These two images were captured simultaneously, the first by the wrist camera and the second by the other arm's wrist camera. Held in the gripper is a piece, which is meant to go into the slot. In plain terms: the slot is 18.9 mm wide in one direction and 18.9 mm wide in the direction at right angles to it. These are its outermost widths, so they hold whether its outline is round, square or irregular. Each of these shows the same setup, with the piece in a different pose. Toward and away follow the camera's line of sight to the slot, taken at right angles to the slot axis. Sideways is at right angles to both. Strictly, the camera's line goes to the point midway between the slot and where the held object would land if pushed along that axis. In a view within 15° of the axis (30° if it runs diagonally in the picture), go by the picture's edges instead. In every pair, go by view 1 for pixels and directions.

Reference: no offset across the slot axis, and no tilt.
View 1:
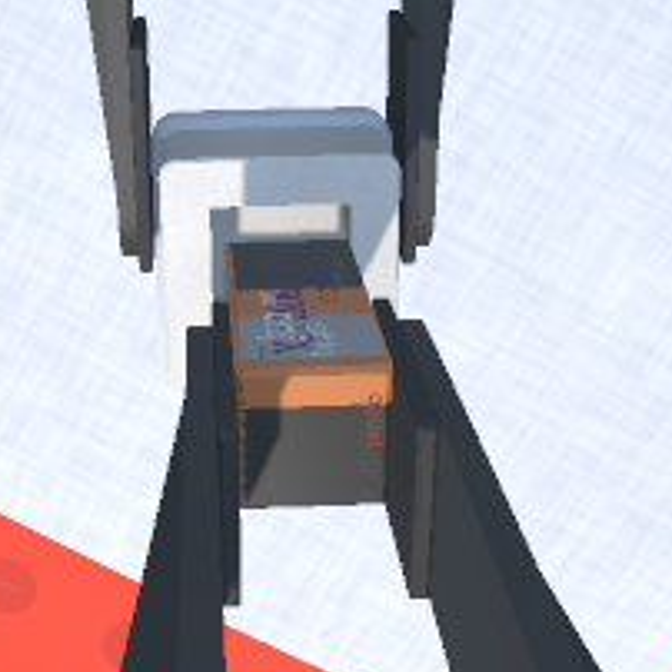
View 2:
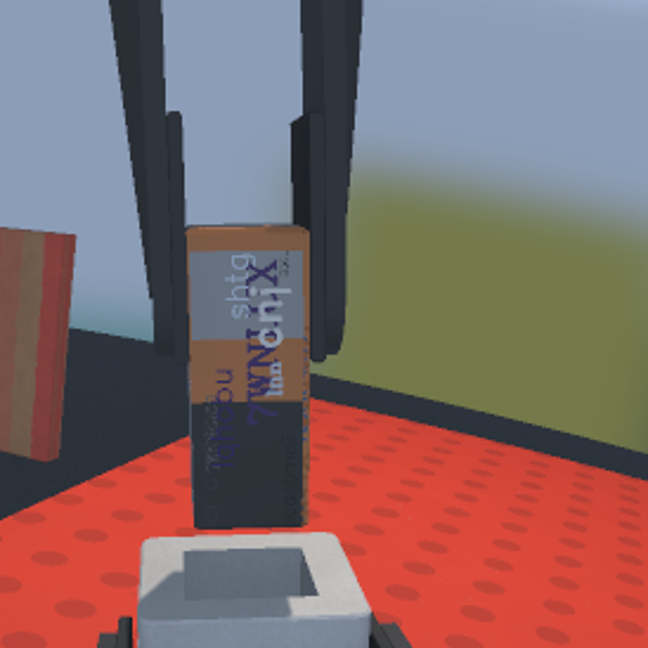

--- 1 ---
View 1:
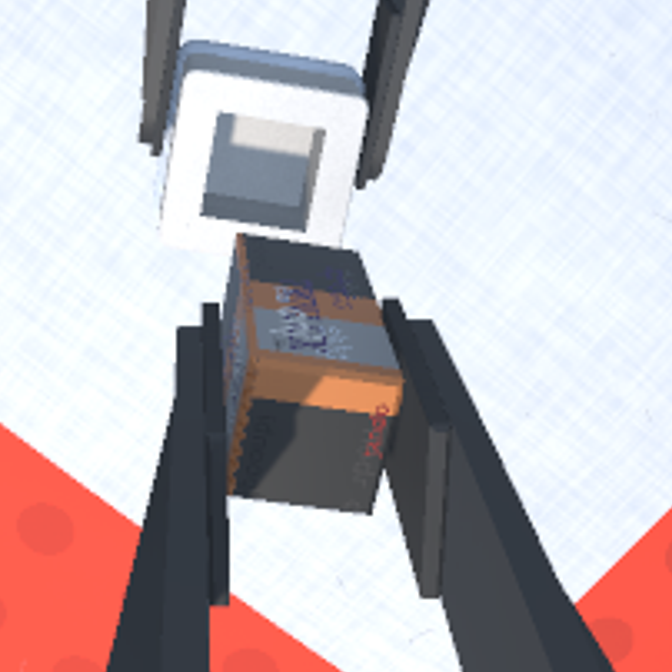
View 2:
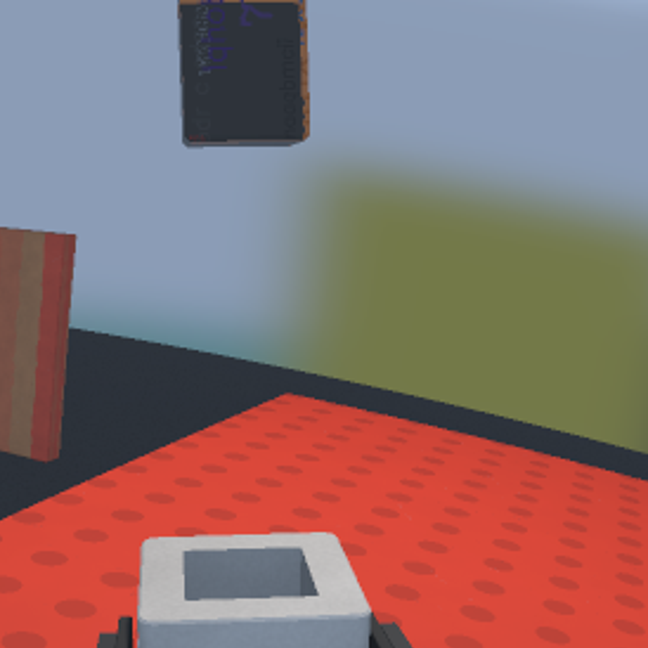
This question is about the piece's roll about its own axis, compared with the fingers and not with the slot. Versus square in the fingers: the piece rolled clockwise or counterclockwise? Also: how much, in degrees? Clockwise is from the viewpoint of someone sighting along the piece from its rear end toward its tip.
11° clockwise
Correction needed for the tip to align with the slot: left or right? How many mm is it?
0 mm
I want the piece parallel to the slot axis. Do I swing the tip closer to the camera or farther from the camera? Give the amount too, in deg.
0°
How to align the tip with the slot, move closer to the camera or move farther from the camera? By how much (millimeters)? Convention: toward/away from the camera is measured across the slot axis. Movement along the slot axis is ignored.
0 mm

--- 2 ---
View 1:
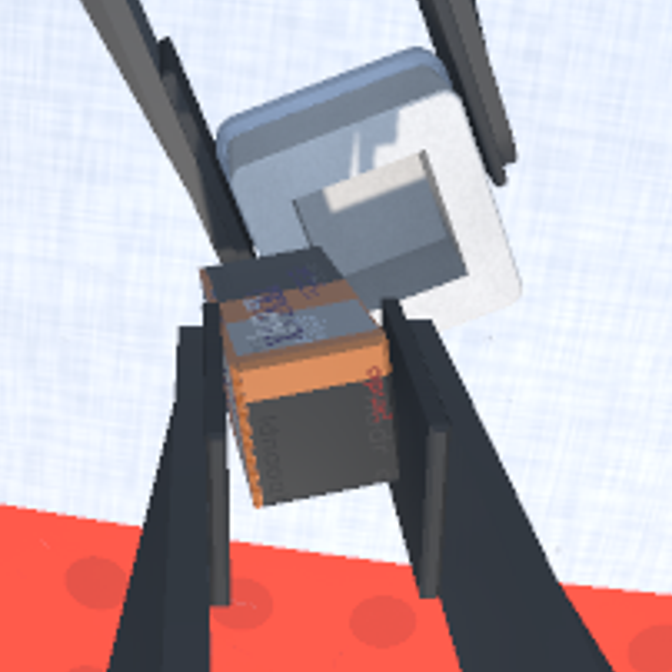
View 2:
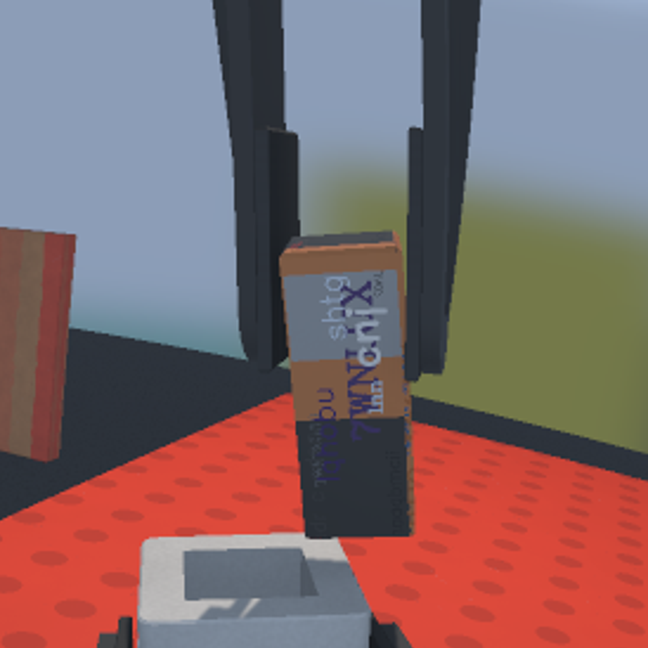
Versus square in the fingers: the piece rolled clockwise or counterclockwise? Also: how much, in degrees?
8° counterclockwise
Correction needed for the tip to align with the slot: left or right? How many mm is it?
17 mm right
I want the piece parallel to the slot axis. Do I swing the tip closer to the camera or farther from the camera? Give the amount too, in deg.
5° closer
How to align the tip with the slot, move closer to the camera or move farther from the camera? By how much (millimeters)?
3 mm closer

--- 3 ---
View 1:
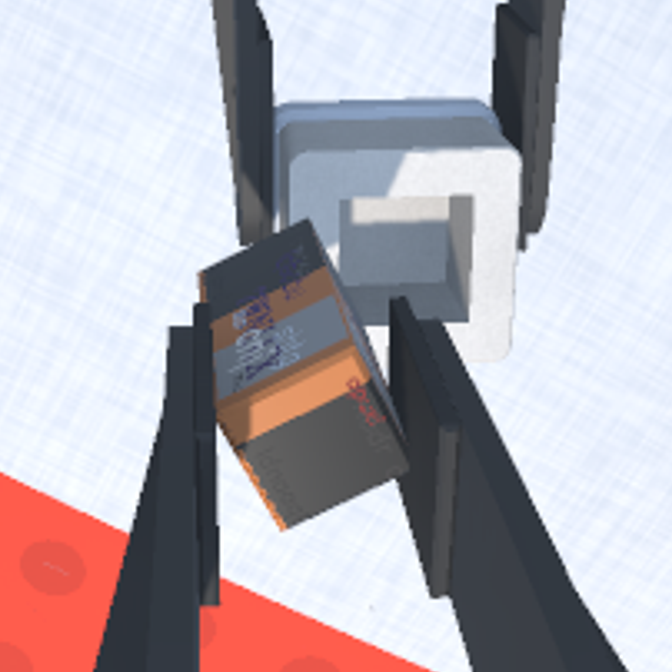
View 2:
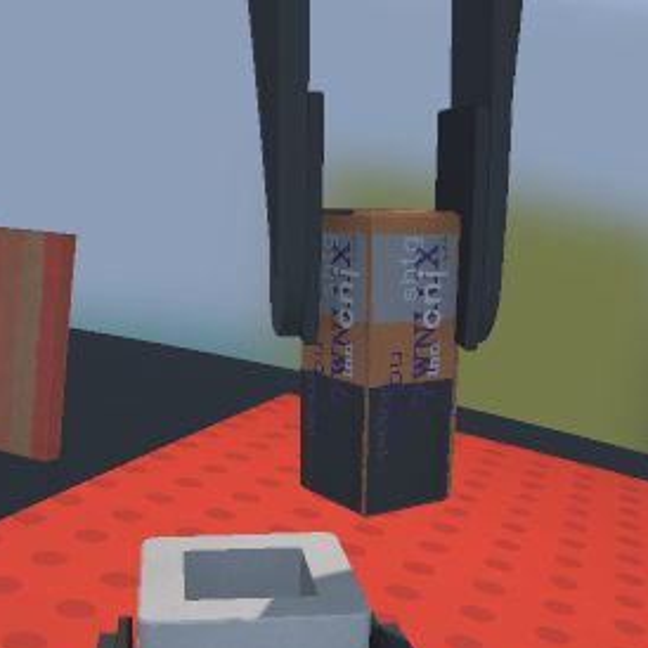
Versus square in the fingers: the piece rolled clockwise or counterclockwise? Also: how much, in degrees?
26° counterclockwise
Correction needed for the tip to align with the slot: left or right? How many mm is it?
17 mm right
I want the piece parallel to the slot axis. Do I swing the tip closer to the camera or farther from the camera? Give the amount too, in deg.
0°
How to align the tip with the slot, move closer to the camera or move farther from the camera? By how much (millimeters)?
7 mm farther

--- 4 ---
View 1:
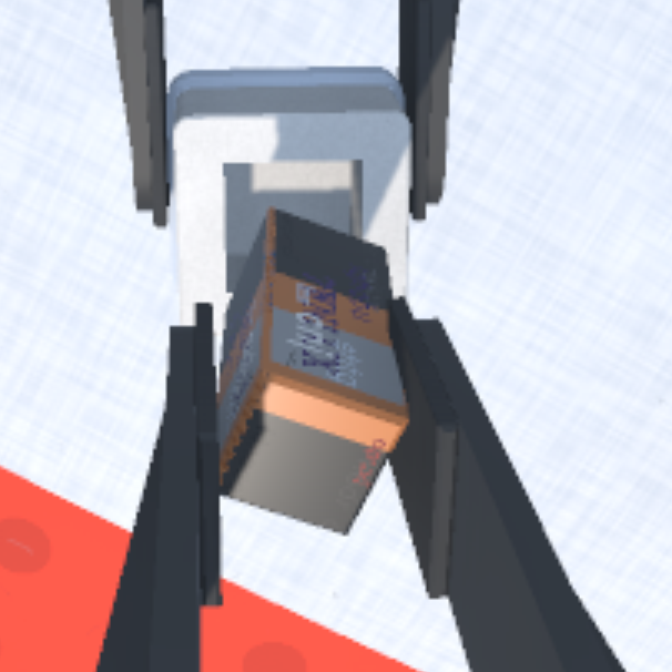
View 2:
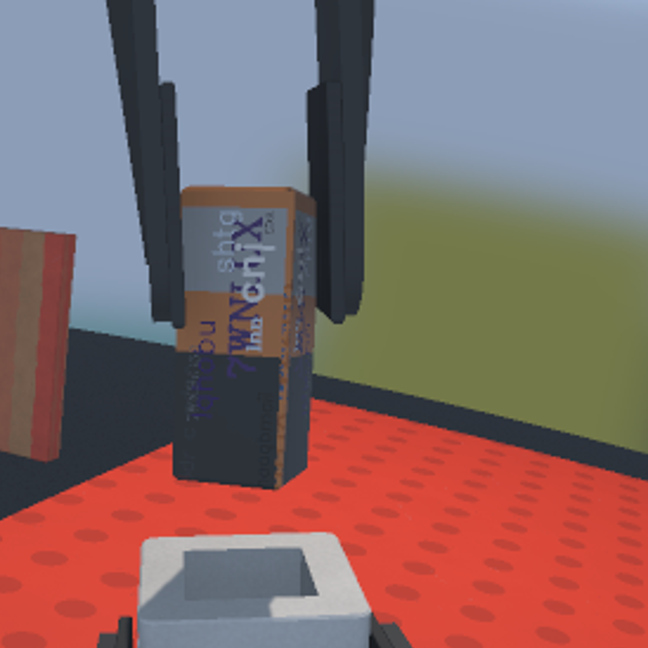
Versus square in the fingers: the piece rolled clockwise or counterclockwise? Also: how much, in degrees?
21° clockwise
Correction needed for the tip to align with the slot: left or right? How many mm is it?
0 mm
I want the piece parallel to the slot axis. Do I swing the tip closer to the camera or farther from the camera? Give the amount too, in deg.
5° farther
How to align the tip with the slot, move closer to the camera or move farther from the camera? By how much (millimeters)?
2 mm closer

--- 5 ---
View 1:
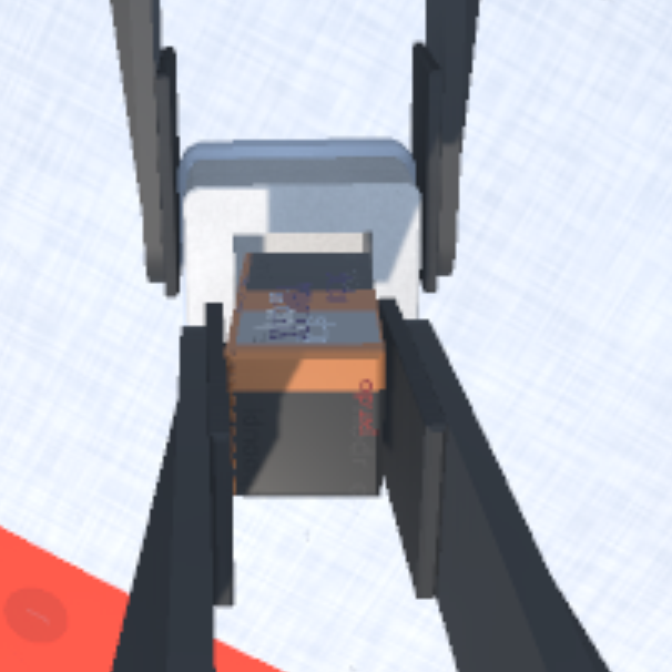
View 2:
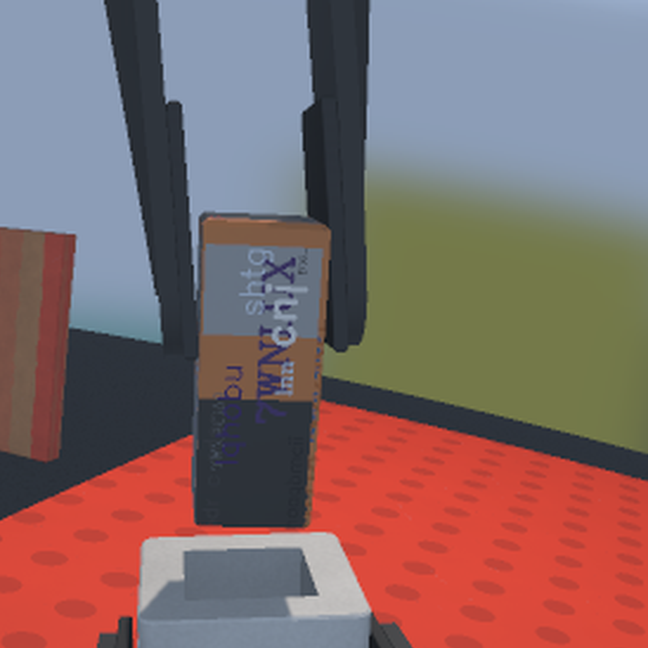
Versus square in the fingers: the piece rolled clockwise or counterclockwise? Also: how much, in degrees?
0°
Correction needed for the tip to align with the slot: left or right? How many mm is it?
0 mm
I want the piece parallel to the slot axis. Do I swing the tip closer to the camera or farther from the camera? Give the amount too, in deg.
3° closer
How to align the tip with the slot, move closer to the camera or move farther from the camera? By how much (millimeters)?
2 mm farther
